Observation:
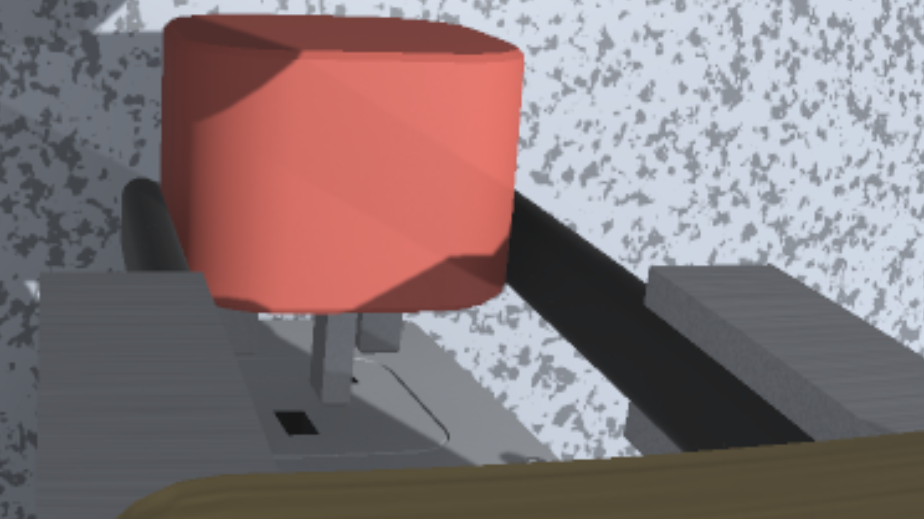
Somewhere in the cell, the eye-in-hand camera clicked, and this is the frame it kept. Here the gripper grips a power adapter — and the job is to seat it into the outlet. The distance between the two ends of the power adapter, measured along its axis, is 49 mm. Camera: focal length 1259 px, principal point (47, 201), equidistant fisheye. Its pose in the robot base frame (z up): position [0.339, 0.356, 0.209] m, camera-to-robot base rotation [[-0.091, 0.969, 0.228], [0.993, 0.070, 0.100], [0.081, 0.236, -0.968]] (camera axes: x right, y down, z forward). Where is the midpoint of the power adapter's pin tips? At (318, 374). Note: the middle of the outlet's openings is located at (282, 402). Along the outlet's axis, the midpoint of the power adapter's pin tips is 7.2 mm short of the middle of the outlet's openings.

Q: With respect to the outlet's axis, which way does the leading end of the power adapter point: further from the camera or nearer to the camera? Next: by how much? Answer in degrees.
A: 1.3 deg further
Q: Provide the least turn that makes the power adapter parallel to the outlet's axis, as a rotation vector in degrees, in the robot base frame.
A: [0, -1, -2]
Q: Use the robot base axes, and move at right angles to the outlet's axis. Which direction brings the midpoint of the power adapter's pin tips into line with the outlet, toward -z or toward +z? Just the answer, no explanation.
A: -z
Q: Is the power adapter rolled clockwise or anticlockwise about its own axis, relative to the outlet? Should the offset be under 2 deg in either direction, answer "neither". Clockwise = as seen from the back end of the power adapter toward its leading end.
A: Clockwise
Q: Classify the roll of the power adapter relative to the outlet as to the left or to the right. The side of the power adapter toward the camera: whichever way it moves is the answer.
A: Left
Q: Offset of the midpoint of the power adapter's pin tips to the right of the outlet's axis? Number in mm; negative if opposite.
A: 5
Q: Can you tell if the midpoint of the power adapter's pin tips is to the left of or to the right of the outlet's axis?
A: Right
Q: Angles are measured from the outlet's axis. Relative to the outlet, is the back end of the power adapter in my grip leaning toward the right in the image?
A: No
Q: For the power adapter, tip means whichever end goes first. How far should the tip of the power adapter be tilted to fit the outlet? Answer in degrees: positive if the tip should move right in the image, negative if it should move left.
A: -1.5°
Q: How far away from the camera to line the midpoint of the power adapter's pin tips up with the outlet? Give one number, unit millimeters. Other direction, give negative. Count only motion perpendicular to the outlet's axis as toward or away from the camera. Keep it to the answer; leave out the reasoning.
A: 6
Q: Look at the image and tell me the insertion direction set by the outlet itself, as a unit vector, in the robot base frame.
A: [1.00, 0.06, 0.00]
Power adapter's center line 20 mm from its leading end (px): (327, 240)
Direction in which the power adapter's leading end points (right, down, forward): [0.00, 0.97, 0.25]
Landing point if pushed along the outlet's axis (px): (313, 421)
